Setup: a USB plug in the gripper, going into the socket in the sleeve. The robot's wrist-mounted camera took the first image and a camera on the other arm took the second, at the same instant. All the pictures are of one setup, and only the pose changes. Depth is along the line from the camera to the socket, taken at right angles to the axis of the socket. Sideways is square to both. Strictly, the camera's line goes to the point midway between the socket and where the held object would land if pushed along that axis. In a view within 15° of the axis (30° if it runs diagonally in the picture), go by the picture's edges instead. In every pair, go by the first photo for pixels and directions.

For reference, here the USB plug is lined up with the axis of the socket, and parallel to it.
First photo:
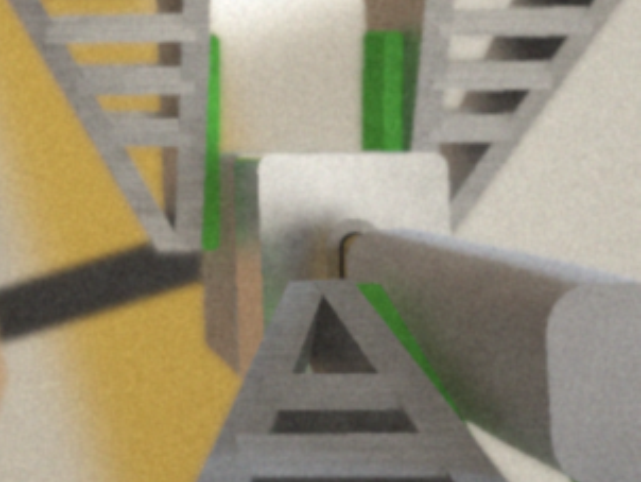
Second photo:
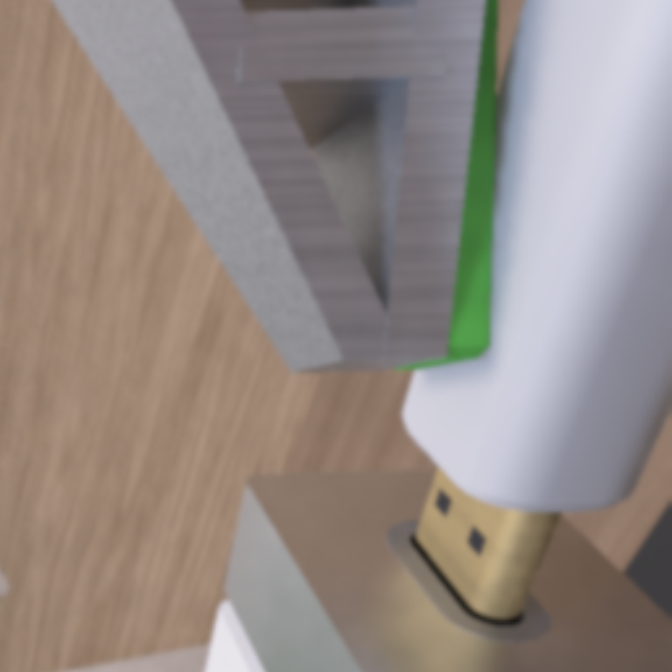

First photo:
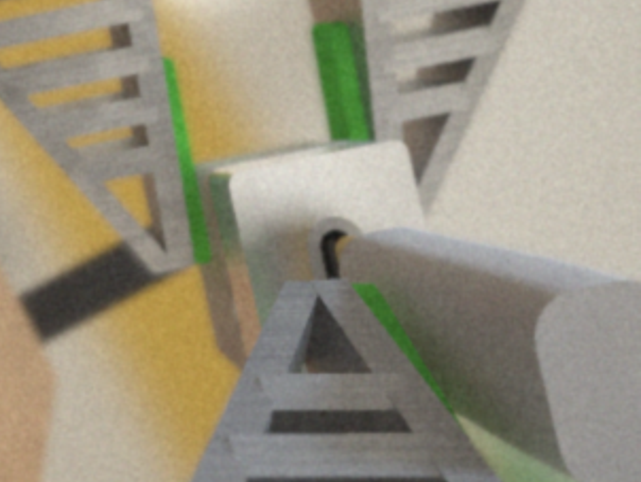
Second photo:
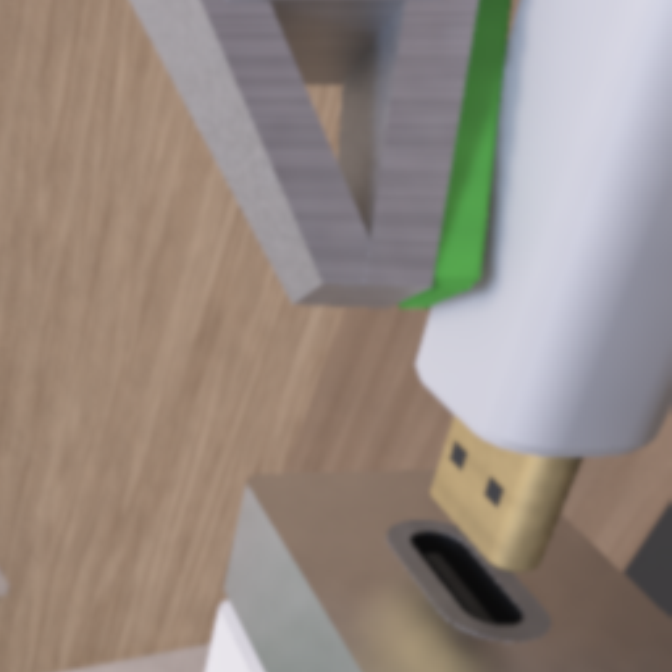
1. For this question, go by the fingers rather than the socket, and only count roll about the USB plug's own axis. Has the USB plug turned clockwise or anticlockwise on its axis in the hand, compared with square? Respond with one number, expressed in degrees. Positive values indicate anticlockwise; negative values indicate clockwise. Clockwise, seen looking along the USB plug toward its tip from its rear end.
11
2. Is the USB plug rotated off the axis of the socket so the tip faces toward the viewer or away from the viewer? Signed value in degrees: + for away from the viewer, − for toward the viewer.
0
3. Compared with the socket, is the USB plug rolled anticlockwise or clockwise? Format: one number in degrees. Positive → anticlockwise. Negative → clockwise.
0
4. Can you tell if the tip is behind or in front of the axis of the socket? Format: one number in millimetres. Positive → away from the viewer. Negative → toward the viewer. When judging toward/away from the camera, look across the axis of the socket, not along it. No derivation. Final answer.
0
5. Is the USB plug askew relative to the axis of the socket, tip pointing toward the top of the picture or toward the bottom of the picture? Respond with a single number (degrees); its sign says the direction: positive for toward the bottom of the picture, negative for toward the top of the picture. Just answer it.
0
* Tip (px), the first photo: (356, 282)
